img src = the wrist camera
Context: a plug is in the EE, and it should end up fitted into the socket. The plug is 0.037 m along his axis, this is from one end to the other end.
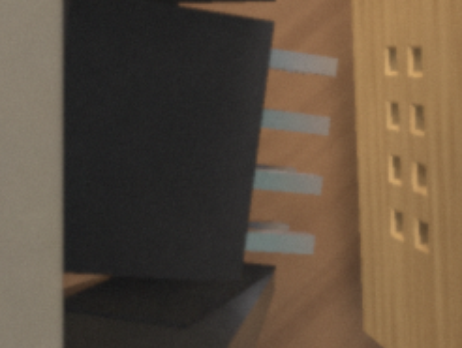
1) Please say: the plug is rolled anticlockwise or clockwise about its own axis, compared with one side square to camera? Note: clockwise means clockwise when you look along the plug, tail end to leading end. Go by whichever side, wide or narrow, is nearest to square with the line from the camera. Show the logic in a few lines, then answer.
Across its leading end, its midline runs from (295, 245) to (319, 58)
Square to the camera, that would run from (298, 247) to (316, 58)
So it's rolled about 4° clockwise
So: Clockwise
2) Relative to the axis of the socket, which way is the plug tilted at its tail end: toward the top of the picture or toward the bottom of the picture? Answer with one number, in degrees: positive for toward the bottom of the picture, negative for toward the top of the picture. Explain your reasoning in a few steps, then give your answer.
Leading end at (307, 151)
30 mm back along its center line: (99, 128)
If it were straight, that would be at (92, 166)
The difference has a component of 36.4 px toward the top of the picture
At about 7.73 px/mm, that's 36.4 / 7.73 = 4.7 mm
Its tail end leans asin(4.7 / 30) = 9° that way, so its leading end points toward the bottom of the picture
So: -9
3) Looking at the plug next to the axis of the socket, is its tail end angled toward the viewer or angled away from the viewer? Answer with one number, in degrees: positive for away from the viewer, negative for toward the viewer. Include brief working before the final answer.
If it were straight, the plug would be seen about 72° from end-on
It's seen about 62° from end-on
Its tail end leans 72 - 62 = 10° toward the viewer, so its leading end points away from the viewer
So: -10
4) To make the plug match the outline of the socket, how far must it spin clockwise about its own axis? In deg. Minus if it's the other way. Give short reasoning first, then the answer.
Across its leading end, its midline runs from (295, 245) to (319, 58)
Matched to the socket, that would run from (295, 245) to (319, 58)
So it's rolled about 0°
So: 0
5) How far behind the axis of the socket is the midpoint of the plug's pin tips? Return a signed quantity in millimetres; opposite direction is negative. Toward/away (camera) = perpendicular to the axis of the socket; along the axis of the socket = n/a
1.2
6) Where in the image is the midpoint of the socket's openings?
(405, 145)
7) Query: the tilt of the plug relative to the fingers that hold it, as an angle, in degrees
45
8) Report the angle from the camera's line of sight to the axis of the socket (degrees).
65
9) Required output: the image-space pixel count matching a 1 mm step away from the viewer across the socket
3.0
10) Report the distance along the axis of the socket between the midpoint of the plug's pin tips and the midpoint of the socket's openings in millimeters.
14.2 mm
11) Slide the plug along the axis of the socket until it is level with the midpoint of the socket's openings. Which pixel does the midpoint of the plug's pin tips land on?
(401, 145)
